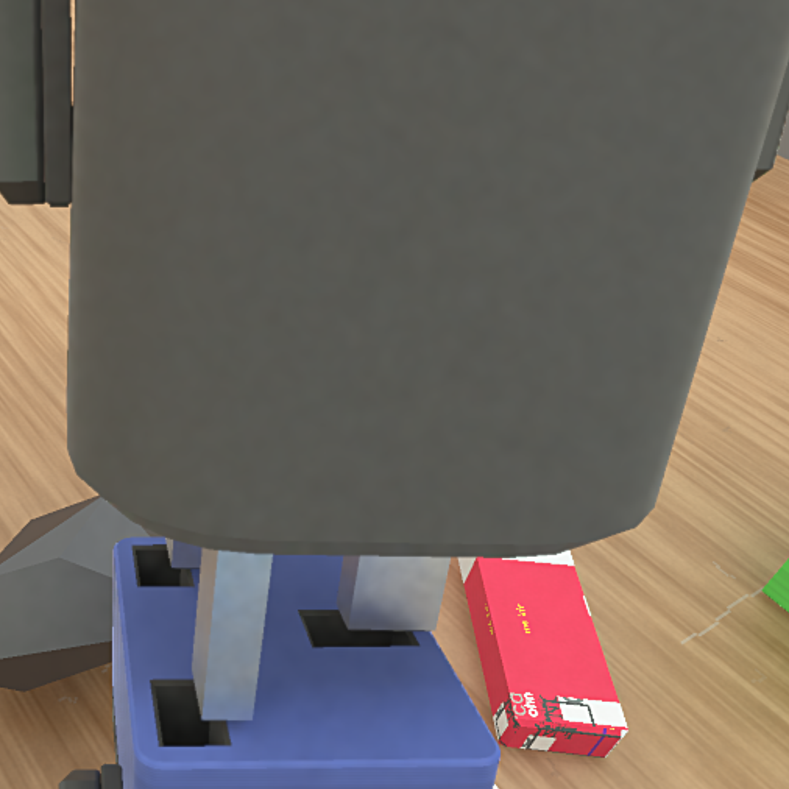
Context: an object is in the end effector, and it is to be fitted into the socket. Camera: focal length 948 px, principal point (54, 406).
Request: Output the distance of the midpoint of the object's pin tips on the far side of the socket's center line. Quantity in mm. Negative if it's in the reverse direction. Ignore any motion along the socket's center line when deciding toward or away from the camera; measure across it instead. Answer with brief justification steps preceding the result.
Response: Tip at (303, 620), socket at (276, 628)
Gap along the axis ≈ 0.5 mm
Pushed straight in, it lands at (303, 624)
Its miss has a component of 8.0 px away from the camera
Scale that way ≈ 6.33 px/mm
Offset = 8.0 / 6.33 = 1.3 mm
Answer: 1.3
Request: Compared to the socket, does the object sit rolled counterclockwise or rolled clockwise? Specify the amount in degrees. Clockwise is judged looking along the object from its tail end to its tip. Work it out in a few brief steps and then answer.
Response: Across its tip, its midline runs from (180, 618) to (426, 621)
Matched to the socket, that would run from (180, 618) to (426, 621)
So it's rolled about 0°
Answer: 0°
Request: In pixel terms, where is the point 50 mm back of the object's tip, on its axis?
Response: (385, 46)
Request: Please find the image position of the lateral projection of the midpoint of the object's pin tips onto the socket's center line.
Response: (276, 624)
